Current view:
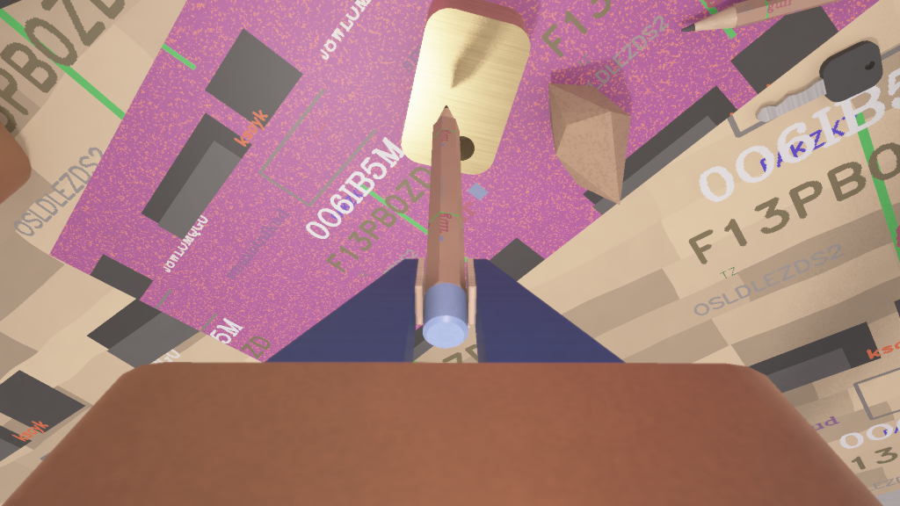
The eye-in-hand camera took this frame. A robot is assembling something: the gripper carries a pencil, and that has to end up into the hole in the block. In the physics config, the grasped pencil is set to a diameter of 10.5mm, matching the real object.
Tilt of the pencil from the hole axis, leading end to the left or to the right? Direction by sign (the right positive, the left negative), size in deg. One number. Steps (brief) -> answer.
Leading end at (446, 106)
50 mm back along its center line: (446, 163)
If it were straight, that would be at (442, 165)
The difference has a component of 3.3 px to the right
At about 2.9 px/mm, that's 3.3 / 2.9 = 1.1 mm
Its rear end leans asin(1.1 / 50) = 1° that way, so its leading end points to the left
So: -1
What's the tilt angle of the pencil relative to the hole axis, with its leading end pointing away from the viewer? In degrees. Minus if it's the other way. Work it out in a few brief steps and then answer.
Leading end at (446, 106)
50 mm back along its center line: (446, 163)
If it were straight, that would be at (442, 165)
The difference has a component of 2.3 px toward the viewer
At about 2.56 px/mm, that's 2.3 / 2.56 = 0.9 mm
Its rear end leans asin(0.9 / 50) = 1° that way, so its leading end points away from the viewer
So: +1
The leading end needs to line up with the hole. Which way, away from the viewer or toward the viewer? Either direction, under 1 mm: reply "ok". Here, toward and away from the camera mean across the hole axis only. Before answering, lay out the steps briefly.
Leading end at (446, 106), hole at (460, 148)
Gap along the axis ≈ 10.7 mm
Pushed straight in, it lands at (446, 96)
Its miss has a component of 51.8 px toward the viewer
Scale that way ≈ 2.09 px/mm
Offset = 51.8 / 2.09 = 24.8 mm
So: away
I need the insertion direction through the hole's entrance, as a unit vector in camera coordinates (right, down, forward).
[0.02, -0.62, 0.78]
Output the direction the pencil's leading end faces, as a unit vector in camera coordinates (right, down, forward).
[0.00, -0.61, 0.80]
